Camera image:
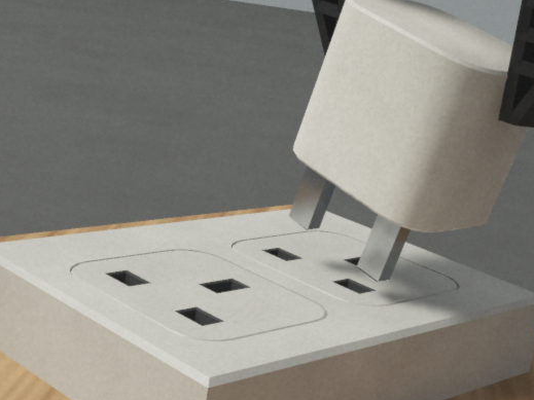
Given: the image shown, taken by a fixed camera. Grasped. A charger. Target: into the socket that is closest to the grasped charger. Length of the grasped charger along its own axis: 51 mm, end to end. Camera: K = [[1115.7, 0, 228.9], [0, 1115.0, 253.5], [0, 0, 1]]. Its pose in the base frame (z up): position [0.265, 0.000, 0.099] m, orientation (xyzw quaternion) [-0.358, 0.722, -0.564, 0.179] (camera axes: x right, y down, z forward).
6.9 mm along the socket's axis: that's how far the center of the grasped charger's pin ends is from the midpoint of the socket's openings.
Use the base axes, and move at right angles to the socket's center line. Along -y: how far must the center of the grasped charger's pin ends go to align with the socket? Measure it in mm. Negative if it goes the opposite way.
1
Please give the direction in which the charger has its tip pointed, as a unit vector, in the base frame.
[0.21, 0.01, -0.98]
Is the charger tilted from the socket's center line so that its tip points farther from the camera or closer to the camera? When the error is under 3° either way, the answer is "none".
farther
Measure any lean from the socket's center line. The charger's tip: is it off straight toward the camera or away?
Away, by 7°.
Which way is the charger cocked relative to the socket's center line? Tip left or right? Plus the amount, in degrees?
10° left
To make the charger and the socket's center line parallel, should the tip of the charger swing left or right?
right
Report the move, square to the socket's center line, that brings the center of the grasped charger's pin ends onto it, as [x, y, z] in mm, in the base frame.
[5.5, -1.3, 0.0]
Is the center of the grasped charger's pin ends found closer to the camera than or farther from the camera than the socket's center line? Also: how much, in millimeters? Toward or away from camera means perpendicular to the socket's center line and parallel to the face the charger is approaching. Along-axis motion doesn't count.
4 mm closer
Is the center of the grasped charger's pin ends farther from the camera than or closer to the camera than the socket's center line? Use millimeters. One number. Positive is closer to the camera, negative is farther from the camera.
4
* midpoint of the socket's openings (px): [344, 264]
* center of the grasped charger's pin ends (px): [364, 244]
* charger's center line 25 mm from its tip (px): [404, 145]
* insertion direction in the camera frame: [-0.15, 0.94, 0.30]
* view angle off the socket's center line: 73°
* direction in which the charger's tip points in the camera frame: [-0.30, 0.86, 0.43]
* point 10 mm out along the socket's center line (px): [352, 223]
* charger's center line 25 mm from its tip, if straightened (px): [385, 136]
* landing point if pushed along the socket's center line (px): [358, 273]
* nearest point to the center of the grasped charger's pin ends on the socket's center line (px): [349, 236]
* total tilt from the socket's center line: 12°
